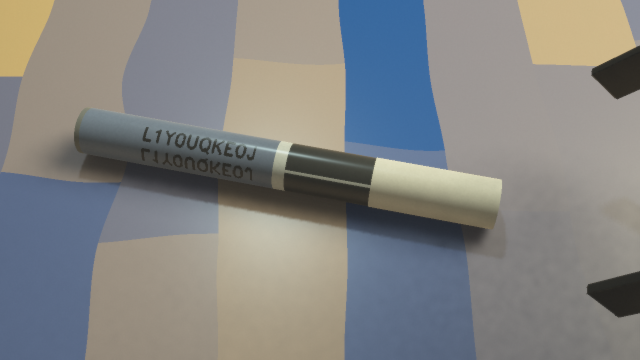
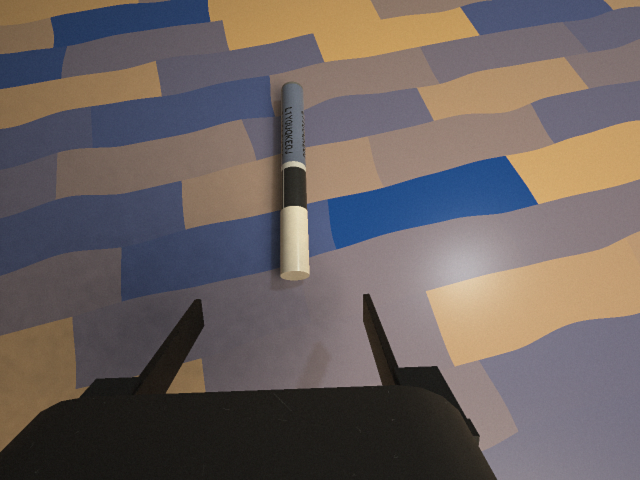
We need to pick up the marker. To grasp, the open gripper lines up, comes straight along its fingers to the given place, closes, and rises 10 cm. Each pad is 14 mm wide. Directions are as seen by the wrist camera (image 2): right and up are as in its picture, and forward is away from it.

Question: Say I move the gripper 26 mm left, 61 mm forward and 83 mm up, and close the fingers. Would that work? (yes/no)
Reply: yes

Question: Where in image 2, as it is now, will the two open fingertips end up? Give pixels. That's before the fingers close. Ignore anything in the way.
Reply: (194, 159) and (310, 157)

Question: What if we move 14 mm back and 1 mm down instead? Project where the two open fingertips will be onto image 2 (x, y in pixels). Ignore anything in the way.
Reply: (192, 321) and (366, 315)

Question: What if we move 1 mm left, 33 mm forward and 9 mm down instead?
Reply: (221, 316) and (354, 311)
